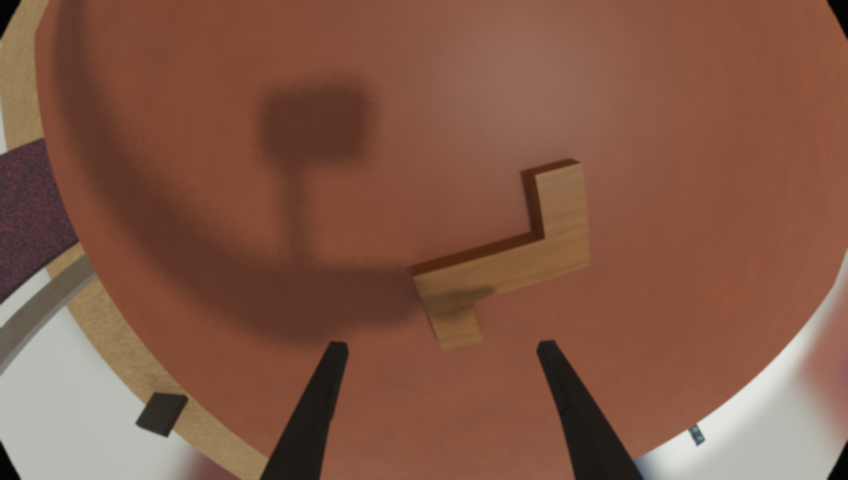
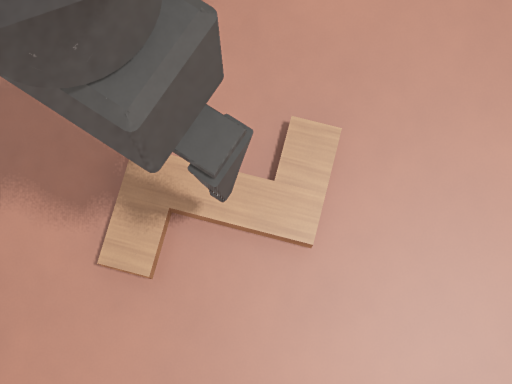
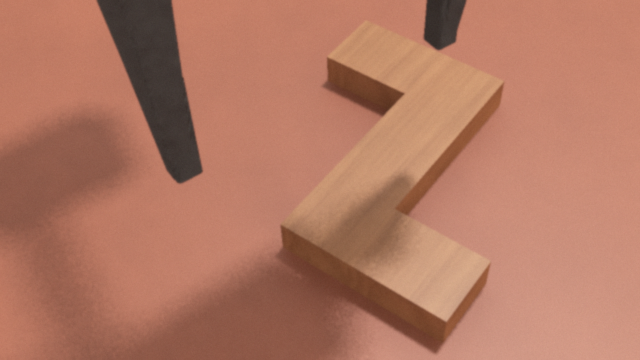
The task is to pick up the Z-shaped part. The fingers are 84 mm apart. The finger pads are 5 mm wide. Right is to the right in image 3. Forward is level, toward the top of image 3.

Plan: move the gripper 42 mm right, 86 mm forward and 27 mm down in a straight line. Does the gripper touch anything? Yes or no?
No
